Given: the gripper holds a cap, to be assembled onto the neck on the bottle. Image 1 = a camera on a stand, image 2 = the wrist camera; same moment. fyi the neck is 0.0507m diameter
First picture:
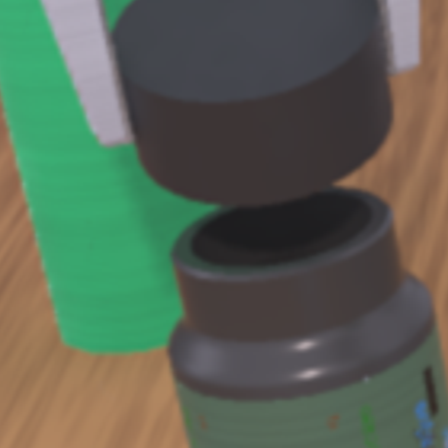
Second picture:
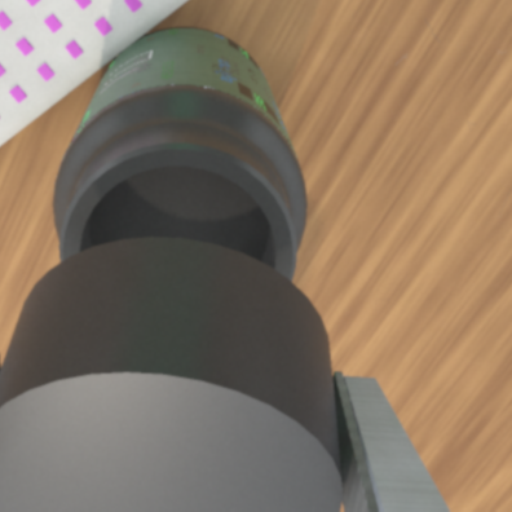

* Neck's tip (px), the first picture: (281, 228)
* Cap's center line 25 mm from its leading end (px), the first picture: (246, 31)
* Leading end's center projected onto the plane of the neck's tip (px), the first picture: (288, 236)
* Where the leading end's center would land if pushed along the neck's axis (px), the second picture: (175, 283)
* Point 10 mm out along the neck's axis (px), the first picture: (273, 187)

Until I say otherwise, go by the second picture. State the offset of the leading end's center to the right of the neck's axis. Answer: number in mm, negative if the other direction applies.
-0.2
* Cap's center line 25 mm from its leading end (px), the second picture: (156, 478)
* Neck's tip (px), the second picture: (177, 258)
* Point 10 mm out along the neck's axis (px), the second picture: (176, 281)

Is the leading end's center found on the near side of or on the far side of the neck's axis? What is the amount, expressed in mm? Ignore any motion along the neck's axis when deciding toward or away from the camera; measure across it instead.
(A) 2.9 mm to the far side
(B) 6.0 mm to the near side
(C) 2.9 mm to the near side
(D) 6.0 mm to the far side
D

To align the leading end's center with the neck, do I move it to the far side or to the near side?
Near side
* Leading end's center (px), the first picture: (265, 126)

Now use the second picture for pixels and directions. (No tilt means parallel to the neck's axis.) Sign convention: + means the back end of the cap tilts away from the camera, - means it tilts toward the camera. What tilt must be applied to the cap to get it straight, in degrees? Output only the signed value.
-16
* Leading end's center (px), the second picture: (172, 353)

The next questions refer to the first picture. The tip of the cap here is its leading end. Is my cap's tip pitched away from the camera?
Yes.

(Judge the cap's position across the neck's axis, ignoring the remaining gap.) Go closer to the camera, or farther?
Farther.
